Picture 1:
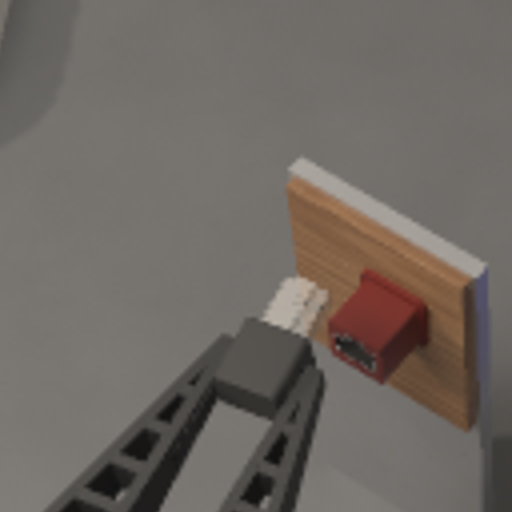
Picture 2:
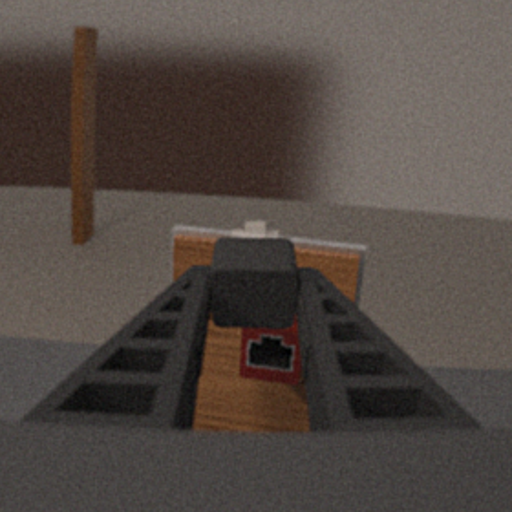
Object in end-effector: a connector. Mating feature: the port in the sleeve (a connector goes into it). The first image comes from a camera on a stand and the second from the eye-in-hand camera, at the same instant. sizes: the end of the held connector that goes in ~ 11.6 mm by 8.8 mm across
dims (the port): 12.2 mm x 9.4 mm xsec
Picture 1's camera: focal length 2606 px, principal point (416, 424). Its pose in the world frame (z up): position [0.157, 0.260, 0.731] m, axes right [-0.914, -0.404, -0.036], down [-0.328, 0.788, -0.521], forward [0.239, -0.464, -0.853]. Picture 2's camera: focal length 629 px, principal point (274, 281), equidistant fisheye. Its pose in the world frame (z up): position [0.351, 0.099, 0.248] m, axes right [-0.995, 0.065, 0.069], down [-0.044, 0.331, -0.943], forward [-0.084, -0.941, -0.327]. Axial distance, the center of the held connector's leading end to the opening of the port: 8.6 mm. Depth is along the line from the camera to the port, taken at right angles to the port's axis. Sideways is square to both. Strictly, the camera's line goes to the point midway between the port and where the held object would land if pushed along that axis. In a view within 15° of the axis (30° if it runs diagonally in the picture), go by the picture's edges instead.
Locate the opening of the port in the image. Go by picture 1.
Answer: (355, 353)

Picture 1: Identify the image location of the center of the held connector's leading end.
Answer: (310, 290)

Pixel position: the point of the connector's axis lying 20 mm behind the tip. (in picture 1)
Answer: (273, 355)

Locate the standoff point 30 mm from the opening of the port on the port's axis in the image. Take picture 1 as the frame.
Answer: (283, 434)

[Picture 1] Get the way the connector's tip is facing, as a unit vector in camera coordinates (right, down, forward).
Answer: [0.43, -0.81, 0.39]

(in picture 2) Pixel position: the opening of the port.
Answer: (270, 355)

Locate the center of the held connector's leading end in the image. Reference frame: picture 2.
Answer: (254, 241)

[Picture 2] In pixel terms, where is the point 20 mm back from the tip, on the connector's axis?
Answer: (254, 273)

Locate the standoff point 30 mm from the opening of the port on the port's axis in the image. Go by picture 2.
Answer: (249, 408)

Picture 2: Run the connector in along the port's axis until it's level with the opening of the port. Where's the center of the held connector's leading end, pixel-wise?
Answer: (260, 233)

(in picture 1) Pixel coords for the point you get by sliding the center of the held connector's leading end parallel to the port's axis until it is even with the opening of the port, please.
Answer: (331, 267)

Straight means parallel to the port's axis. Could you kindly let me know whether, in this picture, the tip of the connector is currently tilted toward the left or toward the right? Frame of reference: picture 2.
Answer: The tip is tilted toward the left.

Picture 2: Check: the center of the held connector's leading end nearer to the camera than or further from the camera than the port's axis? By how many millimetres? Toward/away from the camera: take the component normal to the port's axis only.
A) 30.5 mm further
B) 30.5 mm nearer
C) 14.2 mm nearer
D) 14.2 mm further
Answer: B

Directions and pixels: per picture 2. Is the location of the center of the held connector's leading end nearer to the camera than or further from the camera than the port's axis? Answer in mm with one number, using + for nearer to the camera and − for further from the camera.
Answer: 30.5

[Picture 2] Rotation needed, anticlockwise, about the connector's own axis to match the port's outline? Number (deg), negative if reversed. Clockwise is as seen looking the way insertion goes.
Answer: -2
